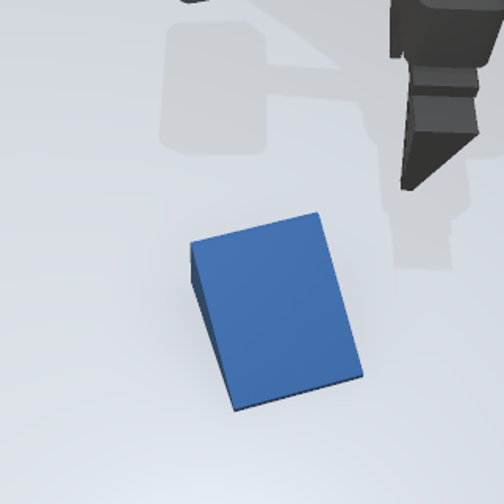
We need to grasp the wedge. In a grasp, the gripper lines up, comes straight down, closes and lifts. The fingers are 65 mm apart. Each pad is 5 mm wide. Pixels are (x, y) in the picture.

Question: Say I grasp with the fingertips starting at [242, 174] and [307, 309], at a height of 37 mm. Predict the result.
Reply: The fingers miss it, and close on air.
